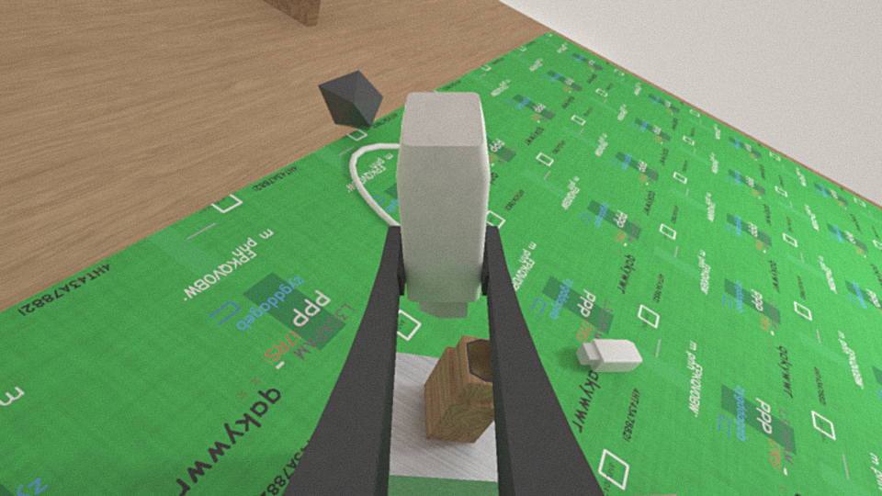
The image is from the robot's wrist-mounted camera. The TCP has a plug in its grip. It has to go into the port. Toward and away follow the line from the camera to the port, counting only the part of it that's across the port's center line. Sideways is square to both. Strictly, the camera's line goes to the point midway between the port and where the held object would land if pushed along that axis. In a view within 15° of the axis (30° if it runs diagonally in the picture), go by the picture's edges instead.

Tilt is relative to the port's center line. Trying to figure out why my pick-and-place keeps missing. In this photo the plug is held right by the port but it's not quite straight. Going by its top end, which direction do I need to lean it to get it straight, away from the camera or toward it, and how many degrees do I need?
Away from the camera, 12°
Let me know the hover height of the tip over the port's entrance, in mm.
42 mm
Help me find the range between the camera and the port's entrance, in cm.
16.5 cm
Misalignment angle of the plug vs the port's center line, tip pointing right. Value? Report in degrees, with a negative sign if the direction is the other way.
15
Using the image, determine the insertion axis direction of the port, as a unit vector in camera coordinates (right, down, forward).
[-0.32, 0.68, 0.65]
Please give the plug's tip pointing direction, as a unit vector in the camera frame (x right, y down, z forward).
[0.00, 0.68, 0.73]
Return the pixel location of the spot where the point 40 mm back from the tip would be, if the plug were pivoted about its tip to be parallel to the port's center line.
(510, 163)
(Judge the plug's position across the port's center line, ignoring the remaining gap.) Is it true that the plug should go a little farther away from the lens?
Yes
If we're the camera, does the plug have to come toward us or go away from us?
away from us
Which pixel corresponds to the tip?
(443, 294)
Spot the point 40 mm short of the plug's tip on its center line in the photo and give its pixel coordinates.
(443, 160)
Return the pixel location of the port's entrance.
(486, 360)
